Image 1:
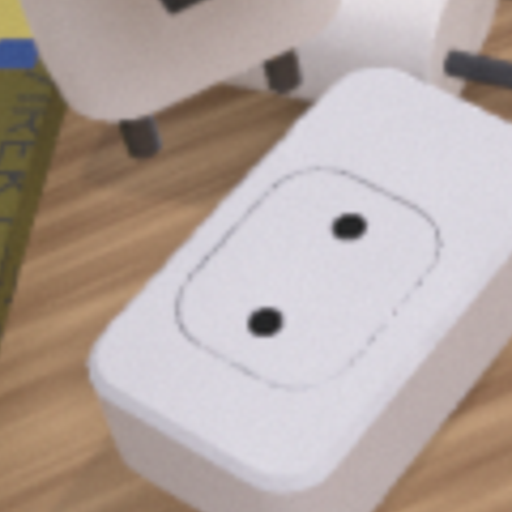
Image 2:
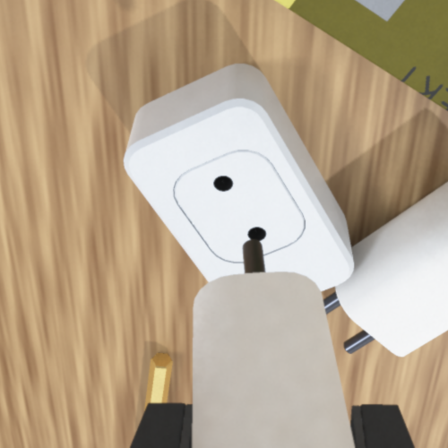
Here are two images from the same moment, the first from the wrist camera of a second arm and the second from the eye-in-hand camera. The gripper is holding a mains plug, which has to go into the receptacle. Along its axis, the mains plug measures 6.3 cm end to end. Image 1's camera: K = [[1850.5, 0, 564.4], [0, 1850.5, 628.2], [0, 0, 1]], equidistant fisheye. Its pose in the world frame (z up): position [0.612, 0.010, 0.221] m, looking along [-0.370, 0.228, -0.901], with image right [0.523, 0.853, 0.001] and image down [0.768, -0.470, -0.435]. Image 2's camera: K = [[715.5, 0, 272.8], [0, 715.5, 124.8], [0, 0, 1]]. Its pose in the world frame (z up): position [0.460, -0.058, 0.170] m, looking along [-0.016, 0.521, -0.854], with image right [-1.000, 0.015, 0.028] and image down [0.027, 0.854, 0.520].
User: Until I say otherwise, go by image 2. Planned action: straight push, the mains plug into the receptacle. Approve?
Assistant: Not yet. Swing the mains plug's tail end 4° left, pivoting on its tip. Twist it 27° counterclockwise, as seen from its tail end. Move the mains plug 3.0 mm left and 6.9 mm away from the camera. Then push it straight in.

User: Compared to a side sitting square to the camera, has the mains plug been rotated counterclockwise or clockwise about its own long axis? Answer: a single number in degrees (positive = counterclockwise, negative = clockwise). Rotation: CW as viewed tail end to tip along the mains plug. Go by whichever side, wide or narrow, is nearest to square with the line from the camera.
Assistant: -4
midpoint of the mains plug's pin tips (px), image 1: (215, 116)
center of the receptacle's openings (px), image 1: (308, 273)
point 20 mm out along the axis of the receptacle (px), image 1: (290, 180)
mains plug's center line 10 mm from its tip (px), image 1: (199, 58)
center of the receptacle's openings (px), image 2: (240, 209)
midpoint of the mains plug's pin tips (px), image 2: (252, 279)
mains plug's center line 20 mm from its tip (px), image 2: (259, 349)
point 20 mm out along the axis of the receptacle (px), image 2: (239, 261)
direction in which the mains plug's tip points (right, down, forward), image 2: [-0.09, -0.50, 0.86]
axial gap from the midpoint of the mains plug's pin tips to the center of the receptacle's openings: 33.6 mm
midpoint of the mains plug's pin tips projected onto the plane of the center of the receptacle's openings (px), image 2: (252, 188)
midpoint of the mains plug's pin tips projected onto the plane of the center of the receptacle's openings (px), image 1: (253, 279)
